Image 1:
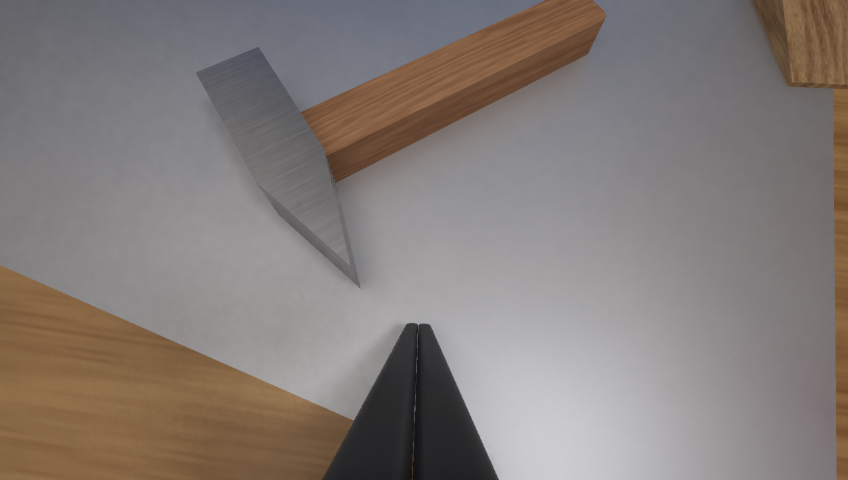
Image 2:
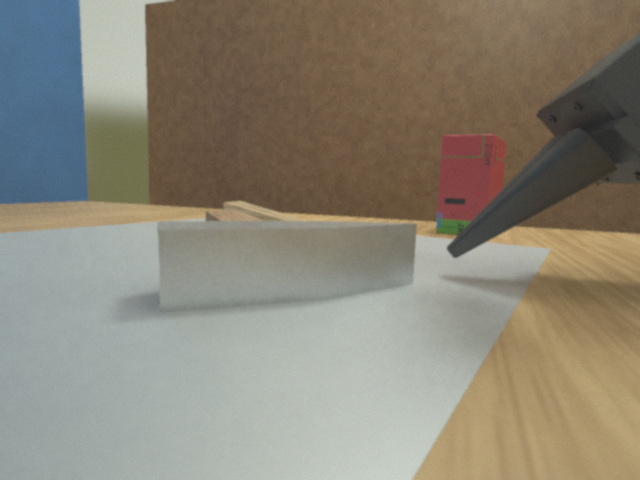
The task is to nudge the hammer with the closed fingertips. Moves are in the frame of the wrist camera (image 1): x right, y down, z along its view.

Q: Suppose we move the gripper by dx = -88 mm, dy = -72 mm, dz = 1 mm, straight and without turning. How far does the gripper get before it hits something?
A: About 28 mm

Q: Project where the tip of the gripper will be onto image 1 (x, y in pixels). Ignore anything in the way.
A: (177, 131)

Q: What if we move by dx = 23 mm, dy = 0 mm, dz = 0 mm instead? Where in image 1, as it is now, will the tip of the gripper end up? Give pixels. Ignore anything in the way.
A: (480, 329)

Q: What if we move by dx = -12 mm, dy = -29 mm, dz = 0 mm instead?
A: (385, 250)
